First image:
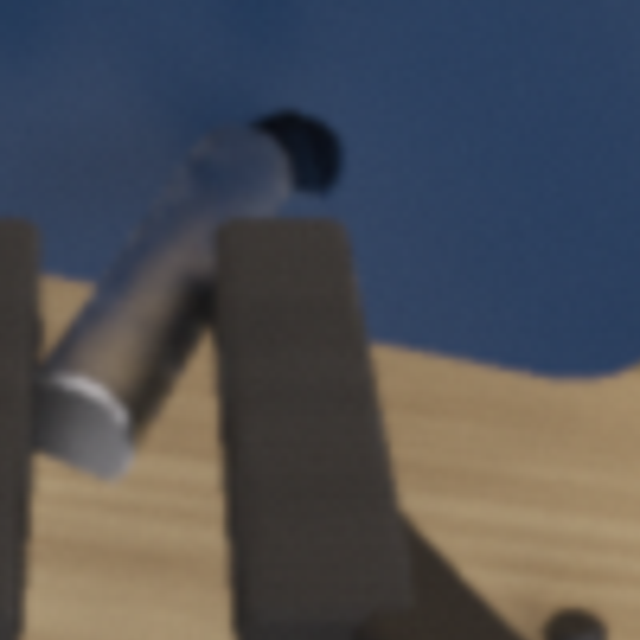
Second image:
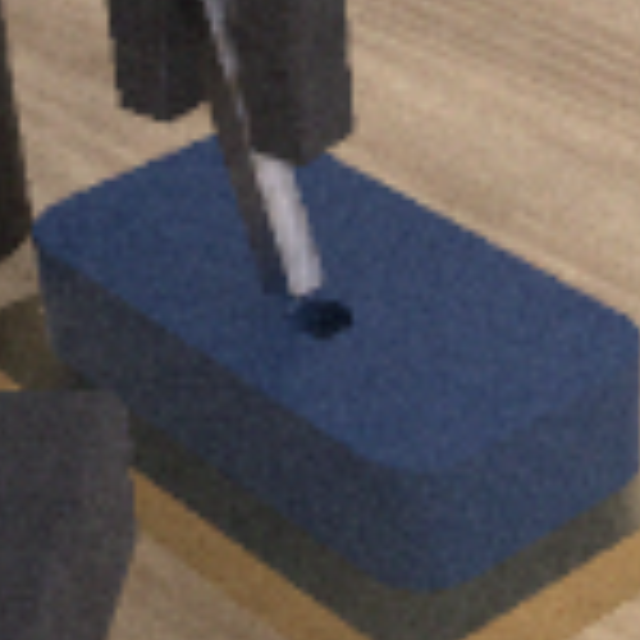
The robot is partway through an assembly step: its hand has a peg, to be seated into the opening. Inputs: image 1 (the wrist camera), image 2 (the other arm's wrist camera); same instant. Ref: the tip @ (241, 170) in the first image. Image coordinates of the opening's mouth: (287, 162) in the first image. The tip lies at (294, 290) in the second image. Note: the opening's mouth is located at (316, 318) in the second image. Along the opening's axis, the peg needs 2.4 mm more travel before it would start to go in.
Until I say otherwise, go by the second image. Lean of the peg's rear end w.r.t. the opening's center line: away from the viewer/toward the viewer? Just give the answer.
away
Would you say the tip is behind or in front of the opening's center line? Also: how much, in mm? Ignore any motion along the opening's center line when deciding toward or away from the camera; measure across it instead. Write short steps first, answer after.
The second image: tip at (294, 290), opening at (316, 318)
The first image: tip at (241, 170), opening at (287, 162)
Let g be the gap along the axis, d the offset away from the second image's camera, and s the offset to the right in the second image
s ≈ -2.2 mm
In the second image it looks 3.4 mm out along the axis: 0.84 g + 0.54 d = 3.4
In the first image it looks 0.1 mm out along the axis: 0.46 g - 0.76 d - 0.46 s = 0.1
Solving: g = 2.4 mm, d = 2.6 mm
Answer: 2.6 mm behind
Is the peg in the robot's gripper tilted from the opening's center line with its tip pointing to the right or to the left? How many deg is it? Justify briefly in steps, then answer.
Tip at (294, 290)
30 mm back along its center line: (218, 40)
If it were straight, that would be at (274, 53)
The difference has a component of 55.4 px to the left
At about 9.33 px/mm, that's 55.4 / 9.33 = 5.9 mm
Its rear end leans asin(5.9 / 30) = 11° that way, so its tip points to the right
Answer: 11° right
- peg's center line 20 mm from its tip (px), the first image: (158, 298)
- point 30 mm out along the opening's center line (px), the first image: (322, 397)
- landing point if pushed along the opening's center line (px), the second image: (295, 307)
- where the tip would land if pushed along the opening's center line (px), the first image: (239, 155)
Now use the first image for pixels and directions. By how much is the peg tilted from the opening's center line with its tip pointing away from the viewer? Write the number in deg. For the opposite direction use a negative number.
5
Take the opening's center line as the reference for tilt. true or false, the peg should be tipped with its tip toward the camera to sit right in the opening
true
